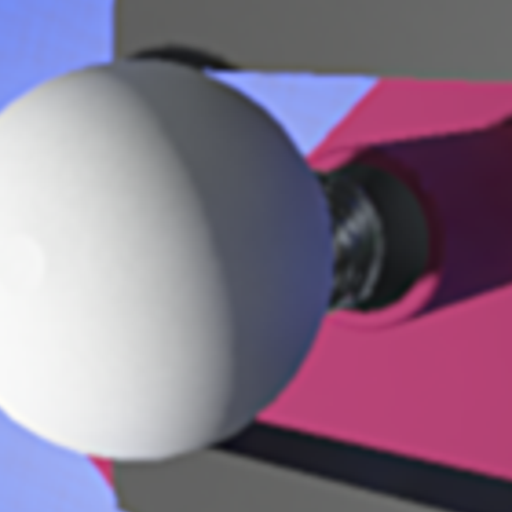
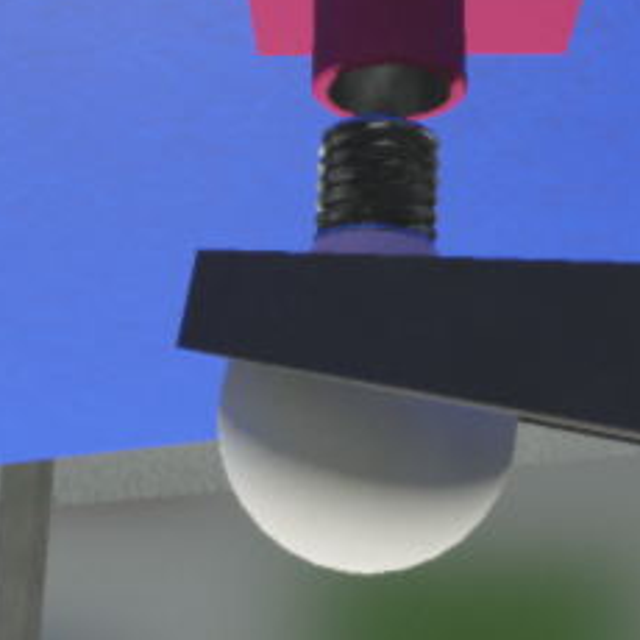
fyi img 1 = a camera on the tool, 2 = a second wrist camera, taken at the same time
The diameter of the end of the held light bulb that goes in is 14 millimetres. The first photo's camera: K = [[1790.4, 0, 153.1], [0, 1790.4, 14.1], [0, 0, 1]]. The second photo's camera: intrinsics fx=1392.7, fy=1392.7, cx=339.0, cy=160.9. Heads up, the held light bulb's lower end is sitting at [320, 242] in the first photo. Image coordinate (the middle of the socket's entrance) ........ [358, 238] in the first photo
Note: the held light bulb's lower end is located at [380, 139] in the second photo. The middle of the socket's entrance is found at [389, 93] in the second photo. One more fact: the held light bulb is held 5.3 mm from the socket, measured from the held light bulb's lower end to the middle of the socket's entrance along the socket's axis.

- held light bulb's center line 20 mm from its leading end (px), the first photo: [212, 250]
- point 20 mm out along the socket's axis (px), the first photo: [257, 263]
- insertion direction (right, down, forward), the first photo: [0.53, 0.00, 0.85]
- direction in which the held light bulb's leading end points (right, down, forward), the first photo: [0.53, 0.07, 0.84]
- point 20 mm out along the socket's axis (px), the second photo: [391, 260]
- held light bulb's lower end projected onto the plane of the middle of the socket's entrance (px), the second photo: [379, 96]
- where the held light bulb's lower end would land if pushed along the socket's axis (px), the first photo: [345, 236]

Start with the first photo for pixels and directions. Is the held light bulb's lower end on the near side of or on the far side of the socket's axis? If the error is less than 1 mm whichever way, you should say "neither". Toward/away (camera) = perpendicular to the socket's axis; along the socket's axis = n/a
far side

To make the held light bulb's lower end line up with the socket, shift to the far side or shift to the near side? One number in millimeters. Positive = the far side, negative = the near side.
-1

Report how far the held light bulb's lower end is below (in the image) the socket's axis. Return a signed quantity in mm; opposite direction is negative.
-1

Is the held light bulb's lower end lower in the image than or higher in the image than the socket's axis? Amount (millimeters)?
1 mm higher
